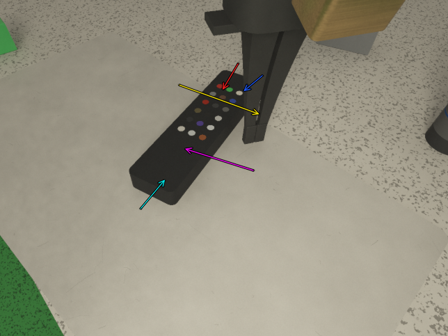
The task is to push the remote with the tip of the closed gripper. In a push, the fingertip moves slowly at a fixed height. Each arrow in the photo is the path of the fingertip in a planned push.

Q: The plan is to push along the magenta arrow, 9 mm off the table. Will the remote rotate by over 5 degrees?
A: Yes.
